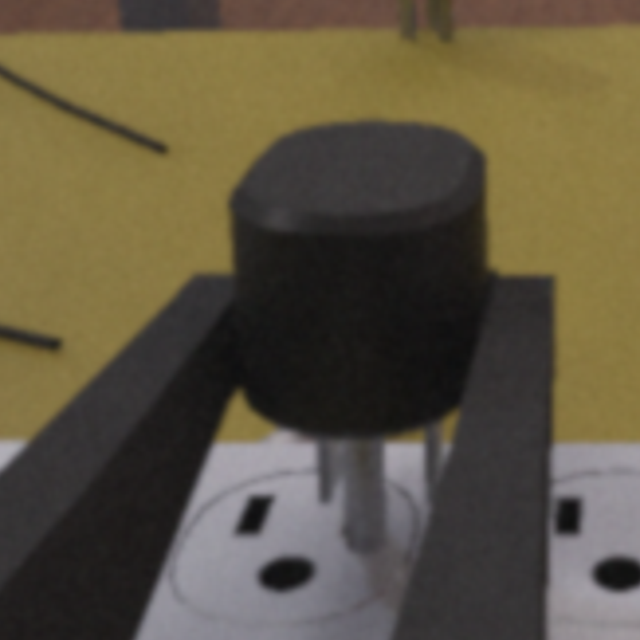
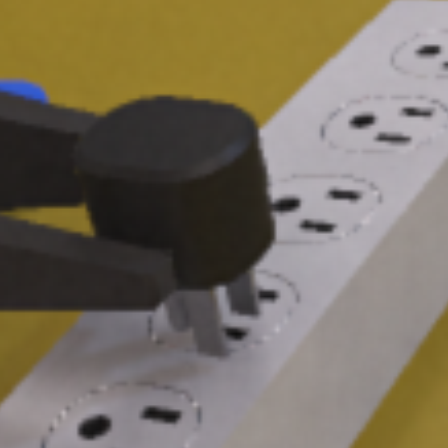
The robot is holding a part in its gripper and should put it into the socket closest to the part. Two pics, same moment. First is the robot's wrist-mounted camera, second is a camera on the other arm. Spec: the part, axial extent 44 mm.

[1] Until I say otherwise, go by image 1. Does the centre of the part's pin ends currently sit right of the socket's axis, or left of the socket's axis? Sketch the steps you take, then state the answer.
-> Tip at (375, 516), socket at (298, 541)
Gap along the axis ≈ 1.8 mm
Pushed straight in, it lands at (376, 529)
Its miss has a component of 79.2 px right
Scale that way ≈ 8.78 px/mm
Offset = 79.2 / 8.78 = 9.0 mm
Final answer: right

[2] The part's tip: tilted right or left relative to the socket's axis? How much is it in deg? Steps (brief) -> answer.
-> Tip at (375, 516)
30 mm back along its center line: (367, 283)
If it were straight, that would be at (360, 287)
The difference has a component of 8.1 px right
At about 9.21 px/mm, that's 8.1 / 9.21 = 0.9 mm
Its top leans asin(0.9 / 30) = 2° that way, so its tip points left
Final answer: left, 2 degrees

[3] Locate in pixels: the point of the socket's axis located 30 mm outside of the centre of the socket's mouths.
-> (277, 311)

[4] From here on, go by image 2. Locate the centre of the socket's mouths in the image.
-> (221, 309)

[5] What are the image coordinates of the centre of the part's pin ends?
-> (208, 330)

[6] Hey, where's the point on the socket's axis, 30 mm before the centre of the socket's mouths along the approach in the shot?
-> (190, 178)

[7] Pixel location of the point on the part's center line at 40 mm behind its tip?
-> (166, 151)

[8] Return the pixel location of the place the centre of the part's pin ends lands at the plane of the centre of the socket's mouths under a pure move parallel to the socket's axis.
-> (210, 337)

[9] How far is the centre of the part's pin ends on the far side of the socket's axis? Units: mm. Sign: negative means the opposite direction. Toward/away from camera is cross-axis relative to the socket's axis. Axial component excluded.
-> -8.3

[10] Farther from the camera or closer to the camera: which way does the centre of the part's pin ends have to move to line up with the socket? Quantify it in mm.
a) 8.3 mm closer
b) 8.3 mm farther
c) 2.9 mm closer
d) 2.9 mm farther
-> b
